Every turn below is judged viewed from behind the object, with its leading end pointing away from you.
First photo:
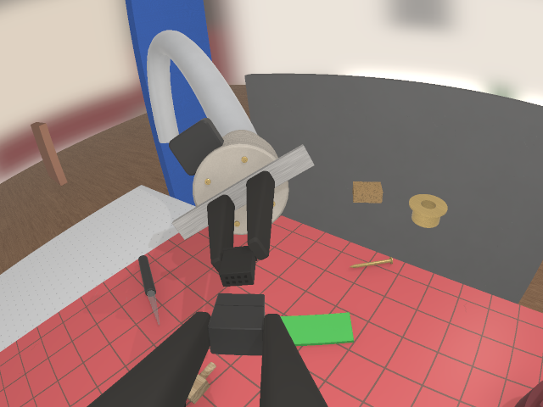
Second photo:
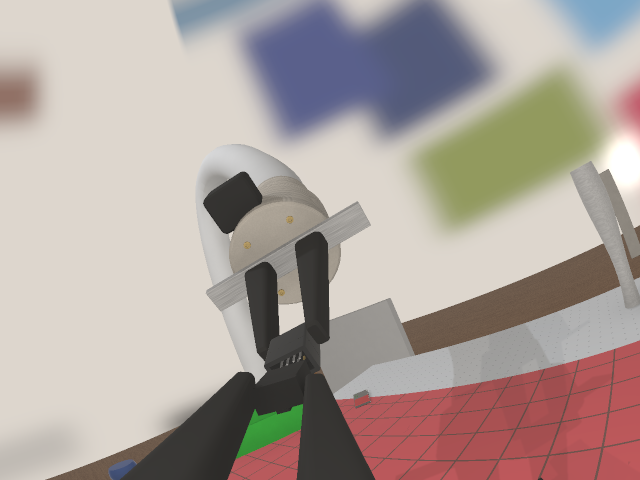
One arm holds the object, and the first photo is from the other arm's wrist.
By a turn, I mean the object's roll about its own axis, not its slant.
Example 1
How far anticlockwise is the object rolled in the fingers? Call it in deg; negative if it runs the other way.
+21.4
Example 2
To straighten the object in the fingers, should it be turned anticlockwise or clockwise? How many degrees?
clockwise, 21.4°
